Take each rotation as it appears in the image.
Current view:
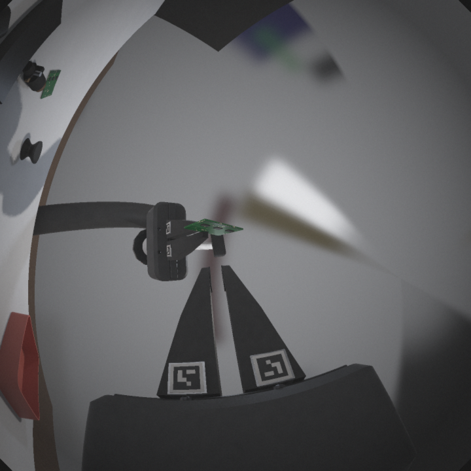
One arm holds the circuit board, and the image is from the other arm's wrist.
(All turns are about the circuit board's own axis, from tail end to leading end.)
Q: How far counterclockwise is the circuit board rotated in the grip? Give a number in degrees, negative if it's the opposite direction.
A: -9
